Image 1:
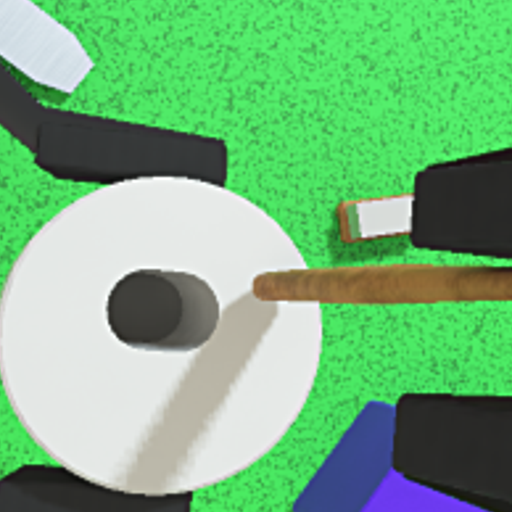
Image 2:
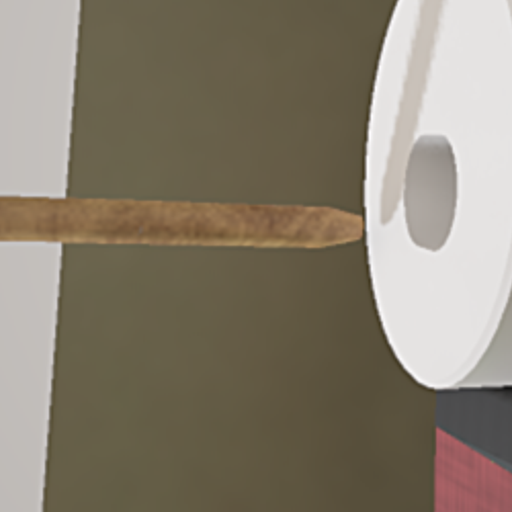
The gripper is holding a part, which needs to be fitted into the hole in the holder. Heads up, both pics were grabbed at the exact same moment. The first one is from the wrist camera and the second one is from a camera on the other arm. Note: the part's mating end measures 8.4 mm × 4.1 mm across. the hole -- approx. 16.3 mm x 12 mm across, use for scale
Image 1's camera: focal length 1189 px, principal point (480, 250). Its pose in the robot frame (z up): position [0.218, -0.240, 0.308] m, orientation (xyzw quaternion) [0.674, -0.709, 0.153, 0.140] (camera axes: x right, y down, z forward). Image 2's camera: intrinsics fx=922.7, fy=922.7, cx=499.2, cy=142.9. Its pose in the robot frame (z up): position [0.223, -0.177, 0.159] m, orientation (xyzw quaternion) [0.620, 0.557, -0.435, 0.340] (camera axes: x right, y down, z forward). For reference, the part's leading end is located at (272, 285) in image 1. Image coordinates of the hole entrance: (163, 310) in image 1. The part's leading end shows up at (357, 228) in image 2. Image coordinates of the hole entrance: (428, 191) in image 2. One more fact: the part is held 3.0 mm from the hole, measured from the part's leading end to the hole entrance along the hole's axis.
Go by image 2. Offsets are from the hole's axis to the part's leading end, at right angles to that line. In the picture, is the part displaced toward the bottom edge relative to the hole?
Yes
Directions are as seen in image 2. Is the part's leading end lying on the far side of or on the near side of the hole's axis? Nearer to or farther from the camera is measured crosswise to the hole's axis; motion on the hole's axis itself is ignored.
Far side
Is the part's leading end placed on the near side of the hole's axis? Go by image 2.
No
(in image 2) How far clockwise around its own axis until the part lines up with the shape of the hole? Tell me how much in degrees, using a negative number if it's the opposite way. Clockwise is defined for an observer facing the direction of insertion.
12
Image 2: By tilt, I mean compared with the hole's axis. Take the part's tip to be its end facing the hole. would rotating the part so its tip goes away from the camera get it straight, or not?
yes
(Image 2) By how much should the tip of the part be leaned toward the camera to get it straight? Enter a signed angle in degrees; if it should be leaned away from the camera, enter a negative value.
-2°
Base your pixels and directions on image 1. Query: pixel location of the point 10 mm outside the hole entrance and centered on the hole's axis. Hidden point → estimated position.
(173, 312)
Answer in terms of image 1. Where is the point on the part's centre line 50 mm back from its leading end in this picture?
(389, 284)
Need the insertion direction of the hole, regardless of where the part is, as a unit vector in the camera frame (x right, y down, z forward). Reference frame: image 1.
[-0.39, 0.03, 0.92]
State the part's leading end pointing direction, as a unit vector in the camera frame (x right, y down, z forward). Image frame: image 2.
[0.92, 0.06, 0.38]
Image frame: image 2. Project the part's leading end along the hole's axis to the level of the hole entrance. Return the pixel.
(382, 229)
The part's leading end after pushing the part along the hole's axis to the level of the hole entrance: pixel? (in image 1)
(268, 285)
